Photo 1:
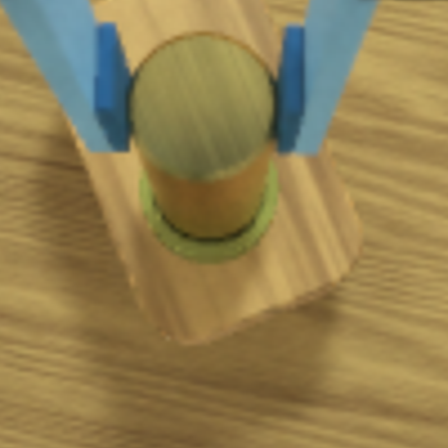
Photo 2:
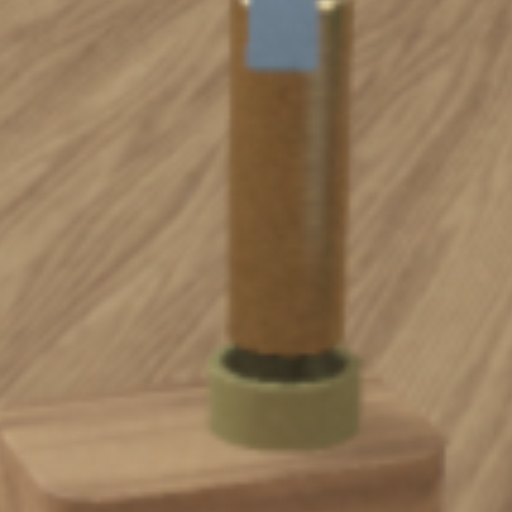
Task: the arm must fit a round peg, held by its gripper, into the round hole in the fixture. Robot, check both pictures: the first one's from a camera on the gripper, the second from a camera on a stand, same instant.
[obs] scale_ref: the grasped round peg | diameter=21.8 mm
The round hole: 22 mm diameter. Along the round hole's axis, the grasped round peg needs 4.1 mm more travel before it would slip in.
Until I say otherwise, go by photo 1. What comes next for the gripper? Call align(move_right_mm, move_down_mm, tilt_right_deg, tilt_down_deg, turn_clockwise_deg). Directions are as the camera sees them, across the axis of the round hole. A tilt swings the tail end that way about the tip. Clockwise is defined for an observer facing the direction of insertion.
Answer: align(-0.1, 0.0, 0, 0, 0)
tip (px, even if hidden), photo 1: [209, 184]
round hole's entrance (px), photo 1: [209, 187]
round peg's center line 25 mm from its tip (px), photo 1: [207, 159]
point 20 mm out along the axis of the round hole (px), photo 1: [207, 169]
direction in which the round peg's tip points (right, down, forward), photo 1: [0.01, 0.11, 0.99]
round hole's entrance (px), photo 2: [284, 361]
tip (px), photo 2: [285, 339]
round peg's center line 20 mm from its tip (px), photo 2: [287, 236]
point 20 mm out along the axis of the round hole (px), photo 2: [287, 257]
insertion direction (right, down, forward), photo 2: [-0.04, 0.93, 0.37]
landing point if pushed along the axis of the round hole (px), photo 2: [285, 360]
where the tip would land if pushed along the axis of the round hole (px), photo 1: [209, 187]
